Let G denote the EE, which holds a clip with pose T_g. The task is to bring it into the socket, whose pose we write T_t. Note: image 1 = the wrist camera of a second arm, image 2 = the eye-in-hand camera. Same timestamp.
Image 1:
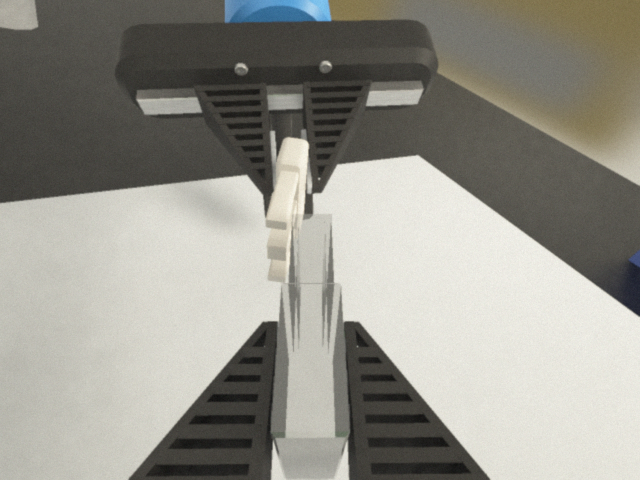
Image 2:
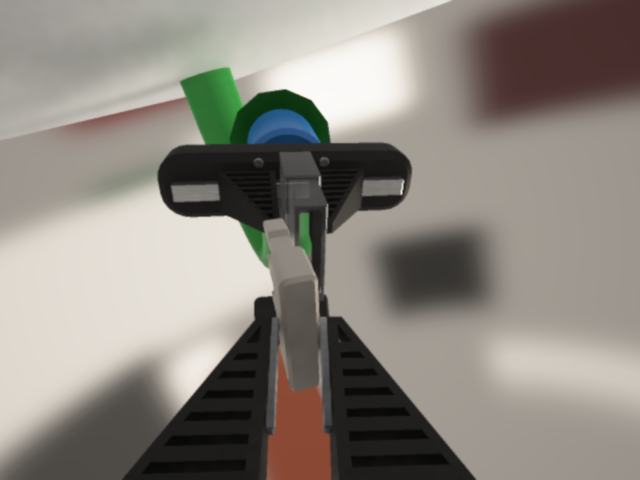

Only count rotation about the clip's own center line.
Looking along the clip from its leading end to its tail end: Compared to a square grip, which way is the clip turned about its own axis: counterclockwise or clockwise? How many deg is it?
4 degrees clockwise
